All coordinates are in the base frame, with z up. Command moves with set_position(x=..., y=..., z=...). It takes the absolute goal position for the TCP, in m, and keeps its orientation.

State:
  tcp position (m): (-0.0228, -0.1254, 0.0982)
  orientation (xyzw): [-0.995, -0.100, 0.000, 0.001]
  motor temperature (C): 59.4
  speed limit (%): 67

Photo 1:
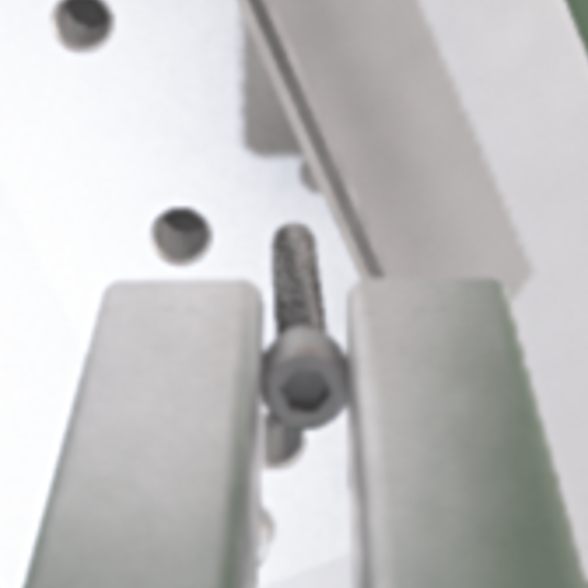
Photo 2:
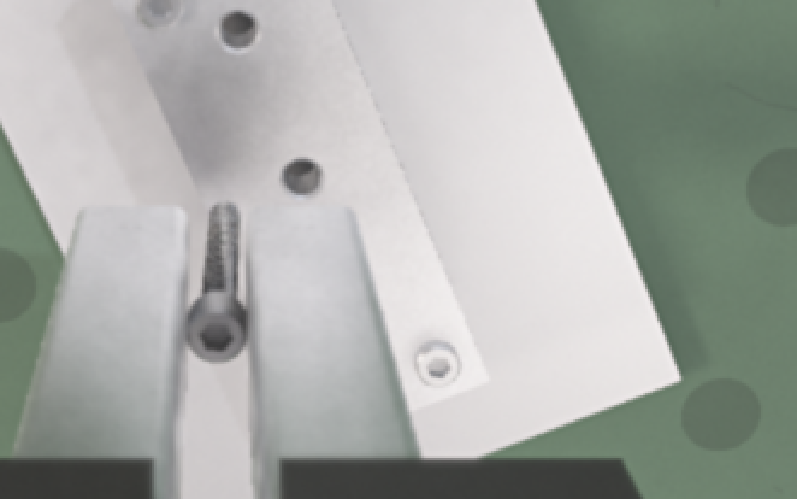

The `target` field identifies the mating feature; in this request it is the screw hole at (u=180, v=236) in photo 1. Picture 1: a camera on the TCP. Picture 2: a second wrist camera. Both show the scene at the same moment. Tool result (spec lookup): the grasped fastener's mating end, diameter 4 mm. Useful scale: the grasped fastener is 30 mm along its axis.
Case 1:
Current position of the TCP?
(-0.0228, -0.1254, 0.0982)
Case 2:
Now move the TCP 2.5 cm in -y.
set_position(x=-0.0228, y=-0.1504, z=0.0982)
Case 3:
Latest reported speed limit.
67%
